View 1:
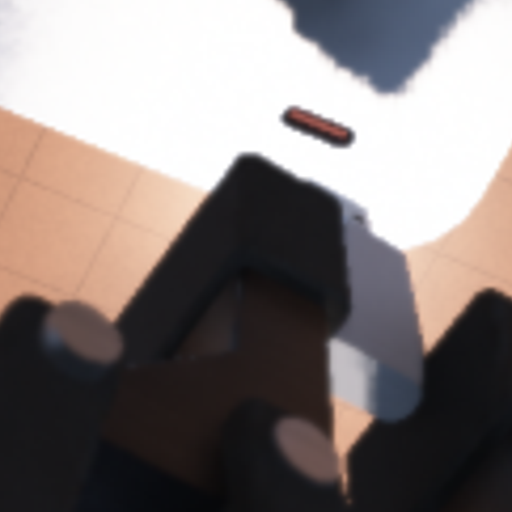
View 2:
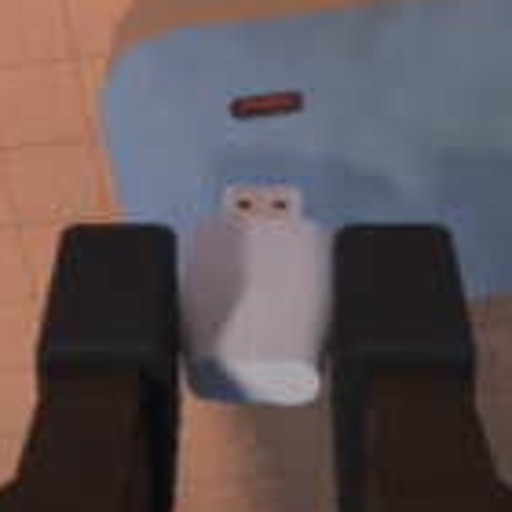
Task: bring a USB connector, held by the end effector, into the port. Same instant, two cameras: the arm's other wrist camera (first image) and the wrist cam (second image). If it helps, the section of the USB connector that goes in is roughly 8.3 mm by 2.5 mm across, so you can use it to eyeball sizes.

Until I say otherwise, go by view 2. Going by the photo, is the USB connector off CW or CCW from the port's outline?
It's off 8° CW.
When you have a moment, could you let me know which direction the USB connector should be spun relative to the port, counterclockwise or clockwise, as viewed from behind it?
Counterclockwise
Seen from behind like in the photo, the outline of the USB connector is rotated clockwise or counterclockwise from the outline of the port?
clockwise
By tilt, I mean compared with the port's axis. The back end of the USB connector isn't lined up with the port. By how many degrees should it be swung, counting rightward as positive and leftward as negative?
+2°
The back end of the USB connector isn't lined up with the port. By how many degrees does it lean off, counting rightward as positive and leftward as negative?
-2°
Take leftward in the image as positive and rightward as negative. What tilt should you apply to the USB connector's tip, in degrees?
2°
